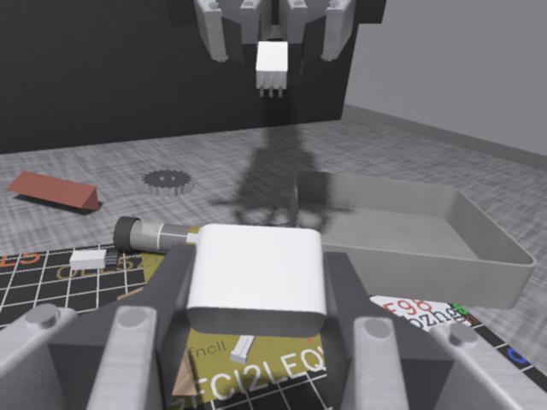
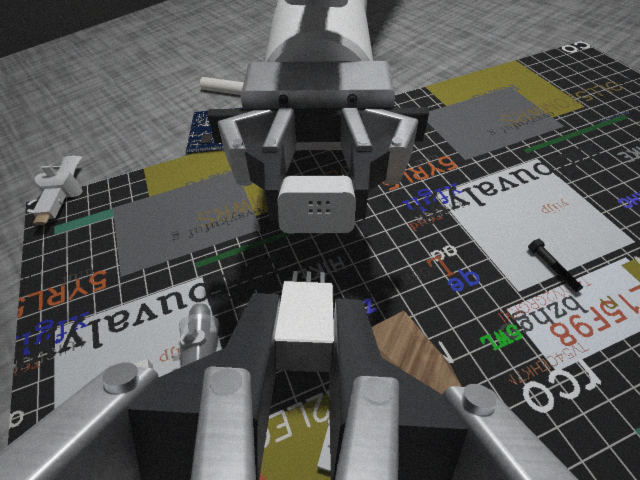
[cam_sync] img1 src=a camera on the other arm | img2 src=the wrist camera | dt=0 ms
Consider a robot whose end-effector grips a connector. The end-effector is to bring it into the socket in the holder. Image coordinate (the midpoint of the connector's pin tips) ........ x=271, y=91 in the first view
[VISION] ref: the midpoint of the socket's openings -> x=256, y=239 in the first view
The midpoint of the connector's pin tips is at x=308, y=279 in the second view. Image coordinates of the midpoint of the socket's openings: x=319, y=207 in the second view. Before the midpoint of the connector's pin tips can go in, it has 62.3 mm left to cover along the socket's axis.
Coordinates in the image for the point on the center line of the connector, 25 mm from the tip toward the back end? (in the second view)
x=304, y=342
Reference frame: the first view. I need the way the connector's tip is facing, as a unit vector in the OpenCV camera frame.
[-0.02, 0.78, -0.62]
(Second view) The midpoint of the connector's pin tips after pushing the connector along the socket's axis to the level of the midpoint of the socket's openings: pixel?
x=314, y=197
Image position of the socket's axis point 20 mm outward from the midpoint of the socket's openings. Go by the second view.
x=318, y=227
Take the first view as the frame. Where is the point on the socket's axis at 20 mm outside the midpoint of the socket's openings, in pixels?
x=260, y=183
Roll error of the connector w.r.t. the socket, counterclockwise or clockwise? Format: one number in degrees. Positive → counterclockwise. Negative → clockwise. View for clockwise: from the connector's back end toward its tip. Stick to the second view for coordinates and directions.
-3
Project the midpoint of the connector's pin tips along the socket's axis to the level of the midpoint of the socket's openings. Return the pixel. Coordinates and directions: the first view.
x=264, y=231
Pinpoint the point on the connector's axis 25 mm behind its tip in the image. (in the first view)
x=272, y=56
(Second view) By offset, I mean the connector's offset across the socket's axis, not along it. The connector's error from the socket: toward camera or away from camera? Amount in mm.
Toward camera, 4 mm.
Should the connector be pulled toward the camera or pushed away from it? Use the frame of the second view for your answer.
pushed
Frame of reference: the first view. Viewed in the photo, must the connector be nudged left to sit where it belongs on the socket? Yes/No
Yes
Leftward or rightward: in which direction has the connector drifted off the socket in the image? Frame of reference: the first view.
Rightward
